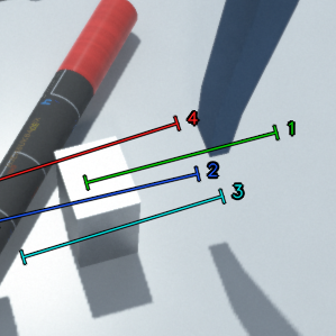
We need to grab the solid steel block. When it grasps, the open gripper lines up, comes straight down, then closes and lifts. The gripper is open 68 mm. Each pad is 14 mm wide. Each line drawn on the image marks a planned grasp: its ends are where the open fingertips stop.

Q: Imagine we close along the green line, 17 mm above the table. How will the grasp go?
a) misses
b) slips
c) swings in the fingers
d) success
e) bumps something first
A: e
